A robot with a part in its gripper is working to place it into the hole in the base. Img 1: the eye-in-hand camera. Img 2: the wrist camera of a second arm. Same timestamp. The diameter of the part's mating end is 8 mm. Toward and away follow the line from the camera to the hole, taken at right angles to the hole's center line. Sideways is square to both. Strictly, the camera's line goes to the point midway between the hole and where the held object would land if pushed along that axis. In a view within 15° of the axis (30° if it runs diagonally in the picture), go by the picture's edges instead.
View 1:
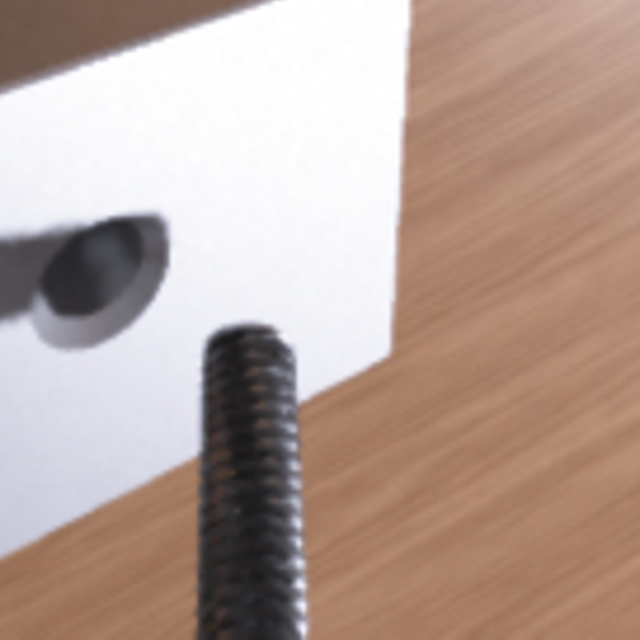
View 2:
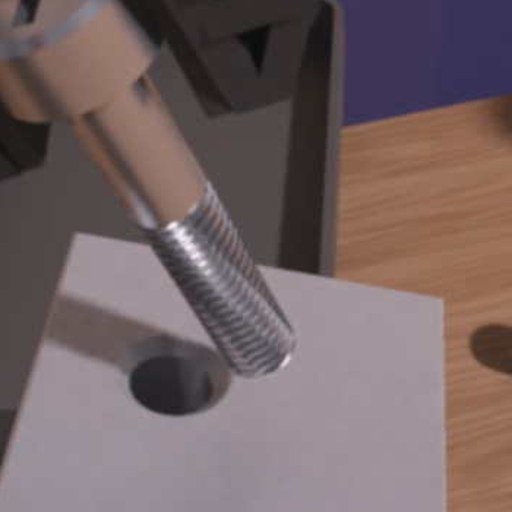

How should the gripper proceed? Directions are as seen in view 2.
Swing the part's rear end 28° right and 11° away from the camera, pivoting on its leading end. Move the part 9.2 mm left and 3.1 mm away from the camera. Then slide it straight in.
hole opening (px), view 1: (102, 282)
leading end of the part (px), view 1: (248, 349)
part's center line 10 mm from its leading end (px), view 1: (250, 483)
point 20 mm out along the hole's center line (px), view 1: (213, 489)
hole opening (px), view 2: (172, 374)
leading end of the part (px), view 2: (262, 350)
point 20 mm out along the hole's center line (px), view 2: (191, 236)
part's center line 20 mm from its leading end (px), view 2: (186, 226)
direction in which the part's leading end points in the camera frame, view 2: [0.32, 0.53, 0.78]
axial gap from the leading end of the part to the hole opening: 9.0 mm
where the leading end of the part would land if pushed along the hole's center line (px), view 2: (250, 408)
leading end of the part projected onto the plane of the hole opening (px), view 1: (198, 270)
